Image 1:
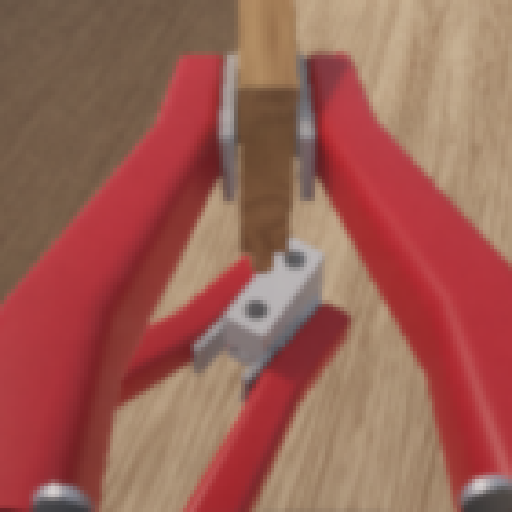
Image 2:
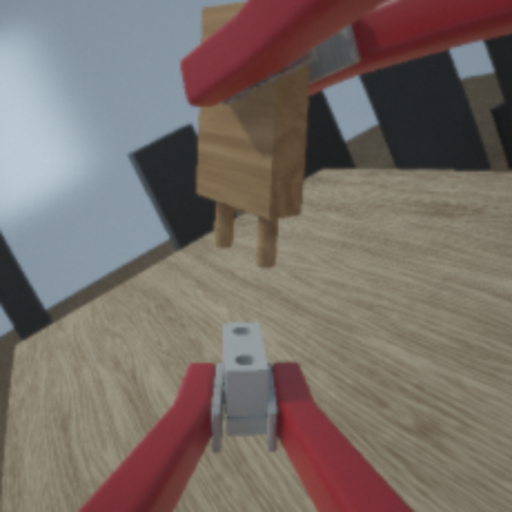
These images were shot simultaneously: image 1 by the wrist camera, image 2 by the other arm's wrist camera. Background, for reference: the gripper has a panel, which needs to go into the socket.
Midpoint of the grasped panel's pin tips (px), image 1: x=262, y=232
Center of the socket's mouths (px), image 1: x=275, y=284
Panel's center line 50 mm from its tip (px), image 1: x=266, y=89
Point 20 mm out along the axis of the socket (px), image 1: x=276, y=241
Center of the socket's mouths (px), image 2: x=243, y=344
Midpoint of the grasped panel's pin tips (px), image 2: x=243, y=255
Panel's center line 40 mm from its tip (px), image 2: x=249, y=108
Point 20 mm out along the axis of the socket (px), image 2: x=243, y=283
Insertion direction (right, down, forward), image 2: [0.00, 0.96, 0.29]
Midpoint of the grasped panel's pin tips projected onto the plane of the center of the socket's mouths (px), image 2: x=243, y=353
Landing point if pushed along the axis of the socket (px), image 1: x=263, y=299
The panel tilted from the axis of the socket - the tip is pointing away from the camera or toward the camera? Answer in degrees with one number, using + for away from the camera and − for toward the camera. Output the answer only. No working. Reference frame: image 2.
0.6
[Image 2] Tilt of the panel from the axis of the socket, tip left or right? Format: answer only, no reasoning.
Left
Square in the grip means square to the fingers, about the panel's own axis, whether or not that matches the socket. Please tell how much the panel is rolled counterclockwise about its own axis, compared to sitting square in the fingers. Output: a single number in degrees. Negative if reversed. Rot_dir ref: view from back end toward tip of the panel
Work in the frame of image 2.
0.0
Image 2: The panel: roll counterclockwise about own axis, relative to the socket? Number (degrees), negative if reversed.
33.3
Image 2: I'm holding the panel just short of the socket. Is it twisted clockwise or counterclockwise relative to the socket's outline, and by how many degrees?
Counterclockwise, 33.3 degrees.
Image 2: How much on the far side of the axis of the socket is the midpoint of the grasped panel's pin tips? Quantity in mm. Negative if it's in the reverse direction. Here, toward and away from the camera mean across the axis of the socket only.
-5.9
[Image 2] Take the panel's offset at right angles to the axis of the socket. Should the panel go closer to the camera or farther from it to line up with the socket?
Farther
